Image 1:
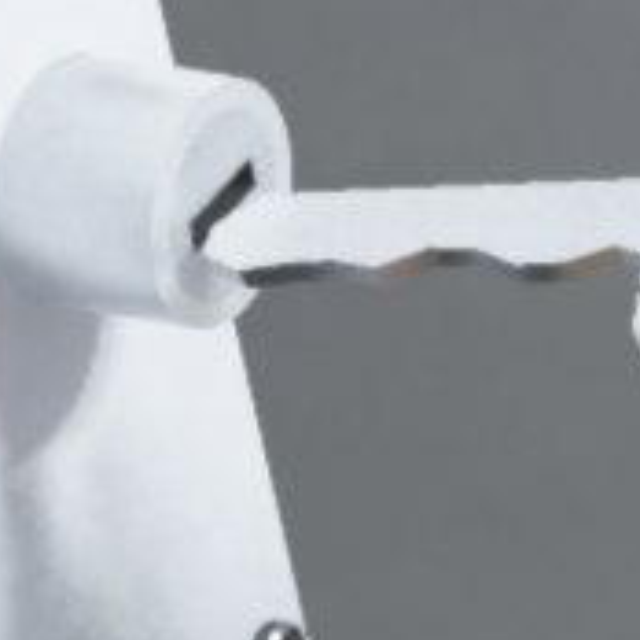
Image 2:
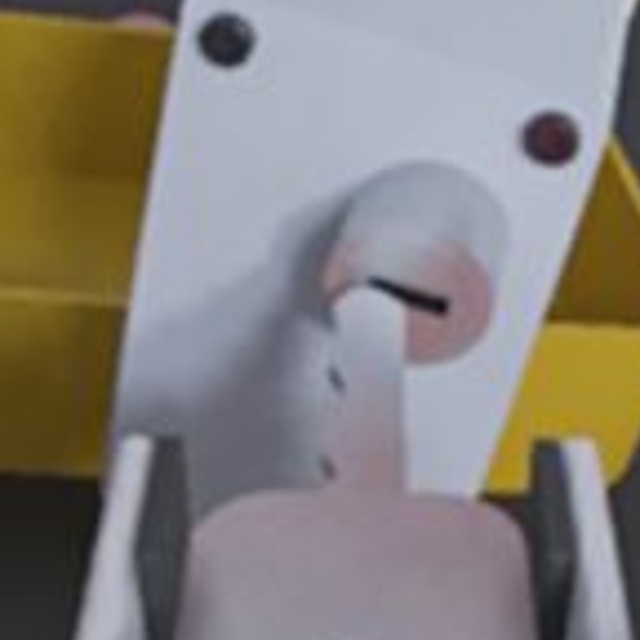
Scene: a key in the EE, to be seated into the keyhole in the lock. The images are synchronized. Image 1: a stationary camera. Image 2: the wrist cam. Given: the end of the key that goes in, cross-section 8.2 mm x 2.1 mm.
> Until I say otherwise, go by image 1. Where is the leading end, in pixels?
(214, 249)
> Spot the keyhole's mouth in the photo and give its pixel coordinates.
(222, 204)
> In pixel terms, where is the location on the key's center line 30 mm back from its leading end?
(613, 233)
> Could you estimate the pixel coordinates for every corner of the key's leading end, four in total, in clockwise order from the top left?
(213, 226), (224, 246), (214, 272), (203, 252)
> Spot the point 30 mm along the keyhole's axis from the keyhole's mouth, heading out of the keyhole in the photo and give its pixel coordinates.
(598, 268)
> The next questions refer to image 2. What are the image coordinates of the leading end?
(363, 298)
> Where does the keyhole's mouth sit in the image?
(408, 297)
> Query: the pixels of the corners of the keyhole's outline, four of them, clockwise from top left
(371, 274), (451, 299), (445, 319), (366, 294)
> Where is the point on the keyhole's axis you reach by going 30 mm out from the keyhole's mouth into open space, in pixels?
(347, 485)
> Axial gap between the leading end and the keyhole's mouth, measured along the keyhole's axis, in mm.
1.8 mm
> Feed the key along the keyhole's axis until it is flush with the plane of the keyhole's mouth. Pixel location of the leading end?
(367, 288)
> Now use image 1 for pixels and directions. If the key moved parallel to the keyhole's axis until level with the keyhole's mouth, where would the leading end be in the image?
(191, 245)
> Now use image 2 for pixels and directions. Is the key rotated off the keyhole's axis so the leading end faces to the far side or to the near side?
far side
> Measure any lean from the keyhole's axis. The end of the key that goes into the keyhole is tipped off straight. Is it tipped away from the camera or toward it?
away
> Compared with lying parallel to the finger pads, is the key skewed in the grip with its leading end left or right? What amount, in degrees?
0°
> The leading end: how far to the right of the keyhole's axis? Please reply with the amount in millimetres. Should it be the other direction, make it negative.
-4.4
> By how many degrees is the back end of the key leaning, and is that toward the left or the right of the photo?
10°, toward the right.
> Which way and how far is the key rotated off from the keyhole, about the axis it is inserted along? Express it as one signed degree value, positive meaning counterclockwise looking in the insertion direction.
+13°
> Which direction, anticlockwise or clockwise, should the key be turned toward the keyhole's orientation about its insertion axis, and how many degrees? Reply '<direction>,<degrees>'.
clockwise,13
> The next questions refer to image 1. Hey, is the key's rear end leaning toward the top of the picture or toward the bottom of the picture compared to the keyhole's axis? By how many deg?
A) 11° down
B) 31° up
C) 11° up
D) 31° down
C
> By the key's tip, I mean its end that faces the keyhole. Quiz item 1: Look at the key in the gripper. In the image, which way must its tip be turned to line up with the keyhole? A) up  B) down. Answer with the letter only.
A
